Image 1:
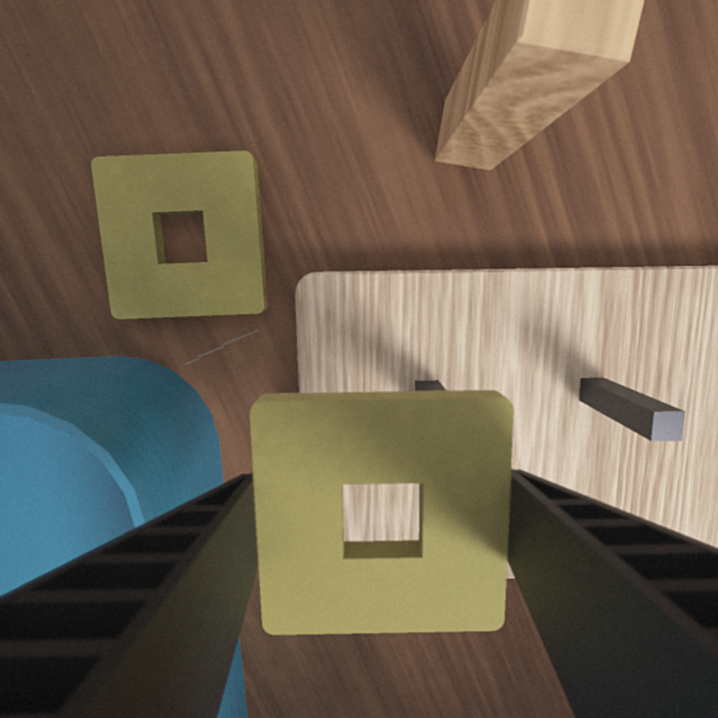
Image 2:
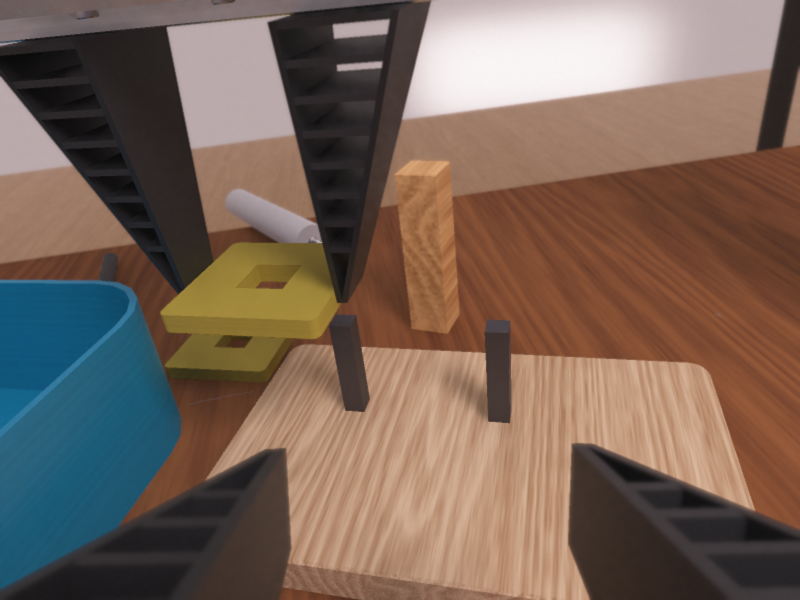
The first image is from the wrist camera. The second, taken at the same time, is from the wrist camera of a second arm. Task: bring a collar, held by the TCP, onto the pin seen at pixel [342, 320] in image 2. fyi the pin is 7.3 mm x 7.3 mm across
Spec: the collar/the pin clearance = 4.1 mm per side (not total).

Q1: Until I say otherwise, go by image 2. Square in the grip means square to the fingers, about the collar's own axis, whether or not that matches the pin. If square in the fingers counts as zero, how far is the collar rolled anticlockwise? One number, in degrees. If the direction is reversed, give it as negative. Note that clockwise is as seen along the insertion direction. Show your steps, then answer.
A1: Across its leading end, its midline runs from (204, 291) to (346, 295)
Square in the fingers, that would run from (204, 291) to (346, 295)
So it's rolled about 0°
Answer: 0
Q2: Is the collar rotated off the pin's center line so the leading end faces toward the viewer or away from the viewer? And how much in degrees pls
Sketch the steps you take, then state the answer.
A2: If it were straight, the collar would be seen about 63° from end-on
It's seen about 63° from end-on
Its tail end leans 63 - 63 = 0°
Answer: 0 deg
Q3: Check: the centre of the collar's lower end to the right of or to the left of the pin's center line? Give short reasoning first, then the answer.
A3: Leading end at (273, 293), pin at (342, 320)
Gap along the axis ≈ 15.9 mm
Pushed straight on, it lands at (283, 335)
Its miss has a component of 61.1 px to the left
Scale that way ≈ 3.05 px/mm
Offset = 61.1 / 3.05 = 20.0 mm
Answer: Left
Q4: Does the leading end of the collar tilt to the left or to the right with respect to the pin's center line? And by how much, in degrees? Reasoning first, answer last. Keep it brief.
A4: Leading end at (273, 293)
10 mm back along its center line: (266, 265)
If it were straight, that would be at (266, 265)
The difference has a component of 0.0 px to the right
At about 3.32 px/mm, that's 0.0 / 3.32 = 0.0 mm
Its tail end leans asin(0.0 / 10) = 0° that way
Answer: 0 deg
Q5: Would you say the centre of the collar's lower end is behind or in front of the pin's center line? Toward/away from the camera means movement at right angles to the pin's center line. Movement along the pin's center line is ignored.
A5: In front
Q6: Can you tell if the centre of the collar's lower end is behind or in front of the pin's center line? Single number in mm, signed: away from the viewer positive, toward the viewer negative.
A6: -1.8
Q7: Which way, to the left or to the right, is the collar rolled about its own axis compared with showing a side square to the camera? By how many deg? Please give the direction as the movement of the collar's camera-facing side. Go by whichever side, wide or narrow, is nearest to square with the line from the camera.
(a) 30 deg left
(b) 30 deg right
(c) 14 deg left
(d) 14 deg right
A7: a
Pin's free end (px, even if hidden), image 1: (449, 430)
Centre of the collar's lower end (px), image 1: (381, 506)
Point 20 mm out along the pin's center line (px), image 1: (470, 464)
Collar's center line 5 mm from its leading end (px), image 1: (382, 518)
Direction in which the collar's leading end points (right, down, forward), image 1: [-0.01, -0.18, 0.98]
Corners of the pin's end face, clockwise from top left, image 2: (335, 314), (356, 315), (349, 326), (328, 325)
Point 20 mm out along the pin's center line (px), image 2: (333, 267)
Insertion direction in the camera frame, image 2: [0.10, 0.86, 0.49]
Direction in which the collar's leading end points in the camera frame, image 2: [0.10, 0.86, 0.49]
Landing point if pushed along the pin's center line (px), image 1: (377, 473)
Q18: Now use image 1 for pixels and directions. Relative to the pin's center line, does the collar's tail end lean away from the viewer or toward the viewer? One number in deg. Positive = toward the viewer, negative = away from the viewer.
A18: 0
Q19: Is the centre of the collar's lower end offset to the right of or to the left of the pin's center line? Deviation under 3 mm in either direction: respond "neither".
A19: Left
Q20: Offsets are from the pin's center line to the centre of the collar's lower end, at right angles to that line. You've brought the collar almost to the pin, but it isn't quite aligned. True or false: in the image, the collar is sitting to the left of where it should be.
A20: True
